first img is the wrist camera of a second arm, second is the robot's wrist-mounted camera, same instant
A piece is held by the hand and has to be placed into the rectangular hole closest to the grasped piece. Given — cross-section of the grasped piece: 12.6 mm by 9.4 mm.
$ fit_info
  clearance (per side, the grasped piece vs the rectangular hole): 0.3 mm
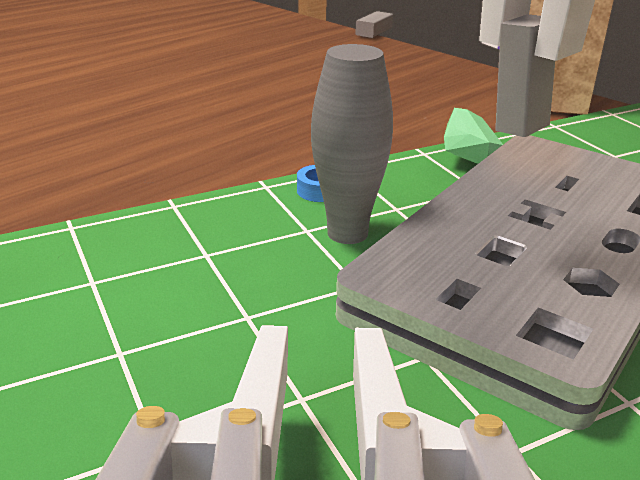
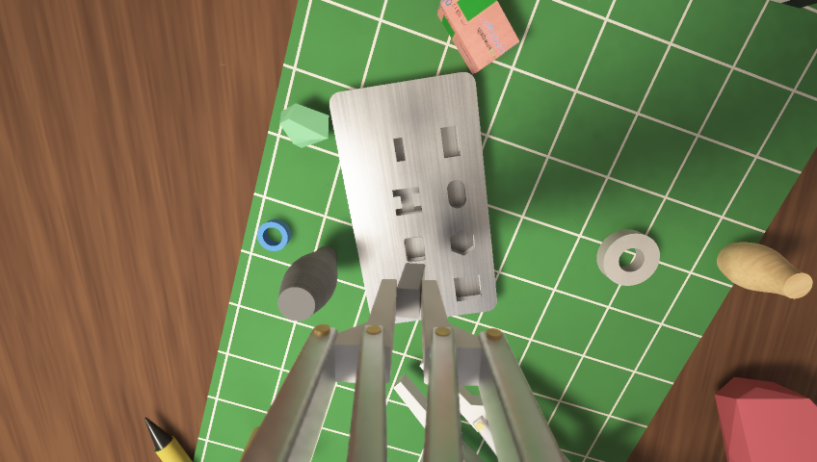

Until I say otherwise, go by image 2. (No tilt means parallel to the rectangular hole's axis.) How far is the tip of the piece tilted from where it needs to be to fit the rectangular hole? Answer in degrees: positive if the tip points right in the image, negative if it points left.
+6°
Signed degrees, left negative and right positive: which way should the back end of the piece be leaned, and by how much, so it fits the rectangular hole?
+6°
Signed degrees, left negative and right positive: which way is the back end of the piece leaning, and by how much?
-6°
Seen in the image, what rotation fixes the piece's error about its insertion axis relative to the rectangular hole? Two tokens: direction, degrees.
anticlockwise 10
